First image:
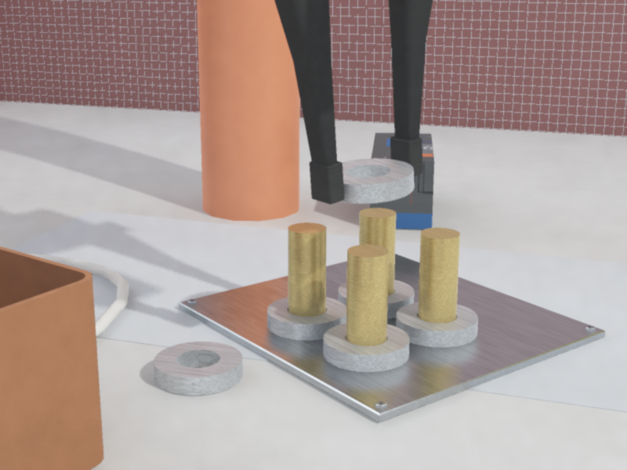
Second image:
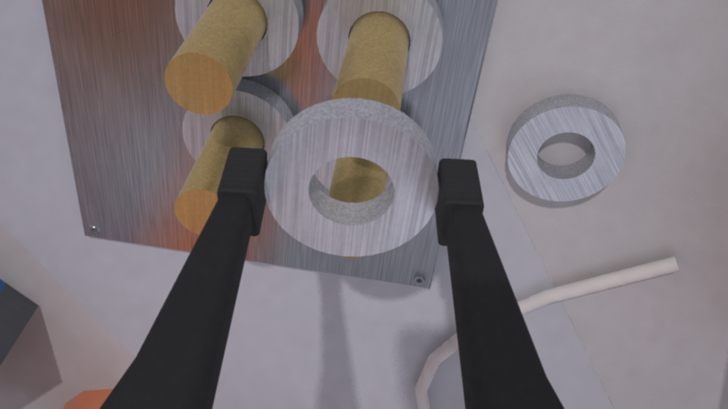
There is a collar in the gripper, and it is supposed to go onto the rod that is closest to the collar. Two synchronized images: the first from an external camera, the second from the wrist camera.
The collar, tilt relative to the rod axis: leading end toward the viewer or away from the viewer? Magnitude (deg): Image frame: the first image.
away, 4 deg
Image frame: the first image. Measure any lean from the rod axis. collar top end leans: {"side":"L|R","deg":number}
{"side":"L","deg":4}
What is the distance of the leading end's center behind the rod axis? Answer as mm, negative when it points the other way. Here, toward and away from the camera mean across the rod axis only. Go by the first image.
0.0
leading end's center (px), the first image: (369, 189)
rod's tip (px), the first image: (368, 250)
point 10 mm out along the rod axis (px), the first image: (368, 230)
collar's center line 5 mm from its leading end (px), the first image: (368, 179)
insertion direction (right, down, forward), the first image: [0.00, 0.96, 0.28]
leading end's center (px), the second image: (352, 170)
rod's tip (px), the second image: (365, 109)
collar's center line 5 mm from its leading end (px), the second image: (351, 182)
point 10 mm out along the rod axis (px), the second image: (361, 128)
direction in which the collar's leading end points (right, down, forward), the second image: [0.02, -0.62, 0.78]
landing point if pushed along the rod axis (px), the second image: (365, 109)
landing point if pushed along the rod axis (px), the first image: (367, 250)
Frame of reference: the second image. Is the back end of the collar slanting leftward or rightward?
It slants rightward.
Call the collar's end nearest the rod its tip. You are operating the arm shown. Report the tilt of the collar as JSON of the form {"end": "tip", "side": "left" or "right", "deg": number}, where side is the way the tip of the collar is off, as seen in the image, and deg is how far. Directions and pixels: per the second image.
{"end": "tip", "side": "left", "deg": 5}
